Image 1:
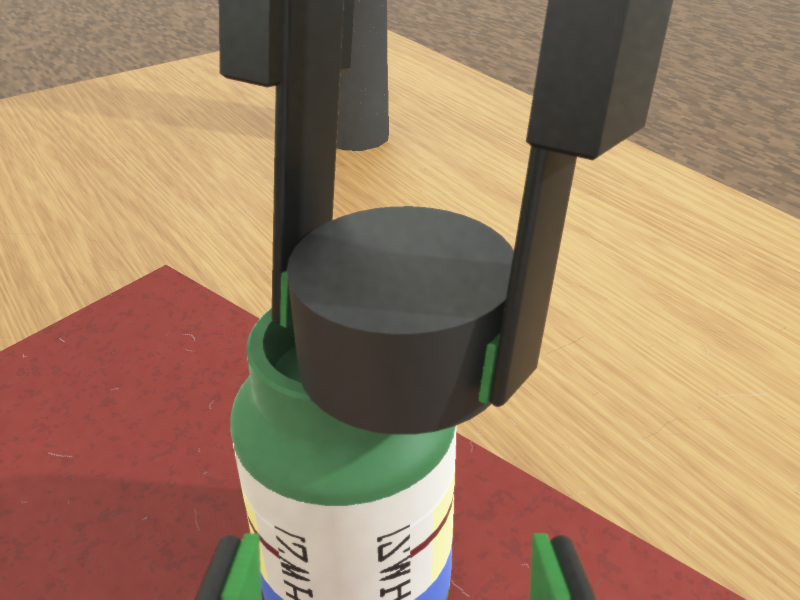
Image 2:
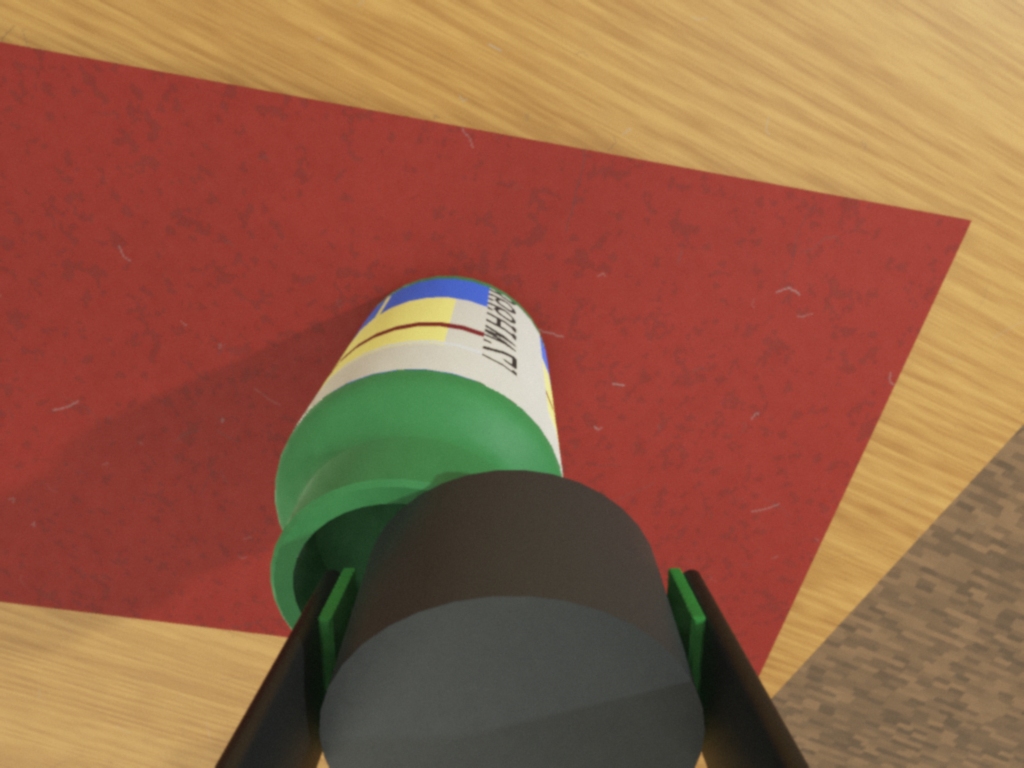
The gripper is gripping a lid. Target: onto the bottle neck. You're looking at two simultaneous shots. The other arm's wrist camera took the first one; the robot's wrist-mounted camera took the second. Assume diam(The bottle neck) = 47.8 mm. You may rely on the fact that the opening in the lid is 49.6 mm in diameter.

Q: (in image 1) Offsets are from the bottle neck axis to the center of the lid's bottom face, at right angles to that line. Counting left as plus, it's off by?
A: -16.6 mm

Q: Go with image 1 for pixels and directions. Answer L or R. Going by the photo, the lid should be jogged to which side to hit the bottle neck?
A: L

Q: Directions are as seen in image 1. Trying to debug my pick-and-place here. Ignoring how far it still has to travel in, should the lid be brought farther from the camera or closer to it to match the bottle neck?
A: Farther

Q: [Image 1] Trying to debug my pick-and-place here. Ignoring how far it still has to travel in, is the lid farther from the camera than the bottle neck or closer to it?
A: Closer
